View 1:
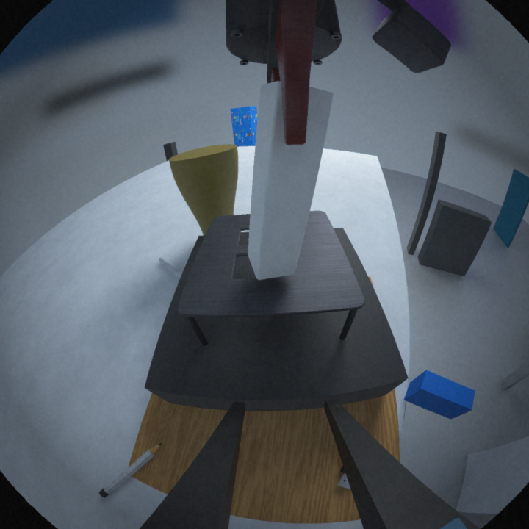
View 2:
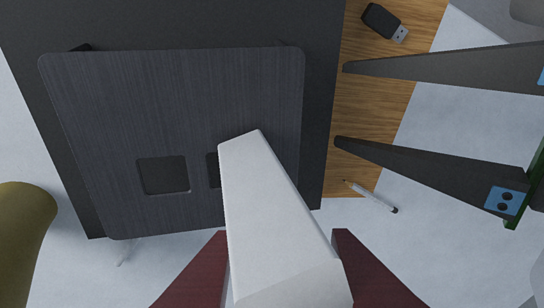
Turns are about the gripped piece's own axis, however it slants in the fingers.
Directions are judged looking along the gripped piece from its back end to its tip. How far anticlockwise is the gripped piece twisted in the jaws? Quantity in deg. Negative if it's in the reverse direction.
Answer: +17.6
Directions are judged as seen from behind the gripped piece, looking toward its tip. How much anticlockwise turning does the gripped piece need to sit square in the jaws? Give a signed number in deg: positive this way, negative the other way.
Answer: -17.6
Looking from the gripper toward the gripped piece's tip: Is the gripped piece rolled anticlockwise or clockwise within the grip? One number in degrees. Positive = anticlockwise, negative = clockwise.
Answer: +17.6
